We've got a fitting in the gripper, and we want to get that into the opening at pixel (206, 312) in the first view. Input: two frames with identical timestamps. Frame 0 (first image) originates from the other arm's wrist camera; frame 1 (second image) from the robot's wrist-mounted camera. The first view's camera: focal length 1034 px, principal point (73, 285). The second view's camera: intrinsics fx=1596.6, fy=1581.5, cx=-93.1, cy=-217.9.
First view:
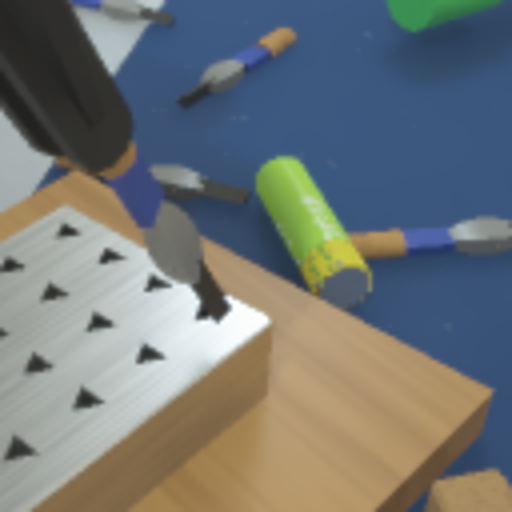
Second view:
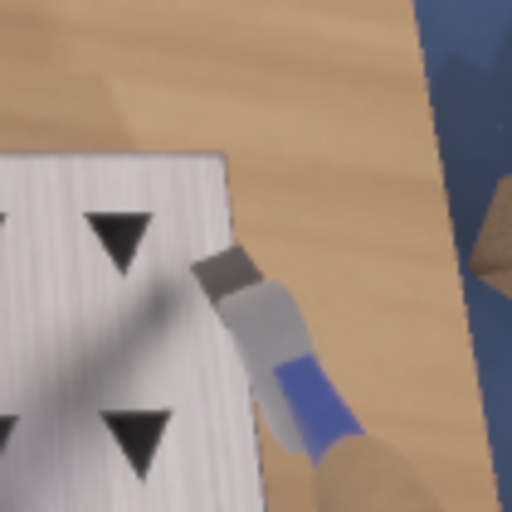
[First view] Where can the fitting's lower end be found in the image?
(220, 314)
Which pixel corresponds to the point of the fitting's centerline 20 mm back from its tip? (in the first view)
(178, 250)
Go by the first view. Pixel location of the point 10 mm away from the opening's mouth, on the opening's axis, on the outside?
(207, 273)
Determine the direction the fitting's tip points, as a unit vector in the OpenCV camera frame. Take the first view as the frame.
[0.47, 0.58, 0.66]
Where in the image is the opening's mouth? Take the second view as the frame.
(120, 234)
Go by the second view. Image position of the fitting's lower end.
(220, 268)
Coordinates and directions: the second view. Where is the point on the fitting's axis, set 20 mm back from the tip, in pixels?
(273, 352)
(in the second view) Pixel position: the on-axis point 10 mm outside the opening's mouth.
(156, 217)
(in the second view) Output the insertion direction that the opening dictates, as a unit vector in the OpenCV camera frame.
[-0.18, 0.40, 0.90]
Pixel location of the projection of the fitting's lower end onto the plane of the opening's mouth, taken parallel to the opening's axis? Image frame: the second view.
(196, 276)
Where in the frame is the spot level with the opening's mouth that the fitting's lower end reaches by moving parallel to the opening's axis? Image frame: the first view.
(219, 337)
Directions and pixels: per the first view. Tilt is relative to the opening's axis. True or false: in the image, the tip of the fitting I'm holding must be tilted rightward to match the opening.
False
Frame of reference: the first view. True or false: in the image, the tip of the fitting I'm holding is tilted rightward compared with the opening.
True
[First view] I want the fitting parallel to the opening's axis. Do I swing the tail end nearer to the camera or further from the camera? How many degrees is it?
12° further
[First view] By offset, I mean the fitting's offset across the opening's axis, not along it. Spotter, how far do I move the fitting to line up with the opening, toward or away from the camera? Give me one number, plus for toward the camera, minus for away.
-7 mm
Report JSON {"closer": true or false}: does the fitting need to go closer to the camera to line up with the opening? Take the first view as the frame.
{"closer": false}
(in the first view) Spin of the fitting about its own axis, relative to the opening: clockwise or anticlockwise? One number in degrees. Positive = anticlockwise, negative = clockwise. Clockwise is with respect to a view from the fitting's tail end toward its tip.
+23
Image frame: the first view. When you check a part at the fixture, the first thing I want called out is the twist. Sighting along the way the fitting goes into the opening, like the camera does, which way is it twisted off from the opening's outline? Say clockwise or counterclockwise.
counterclockwise
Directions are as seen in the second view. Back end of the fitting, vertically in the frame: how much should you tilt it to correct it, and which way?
19°, up
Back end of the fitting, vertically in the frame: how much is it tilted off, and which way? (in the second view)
19°, down
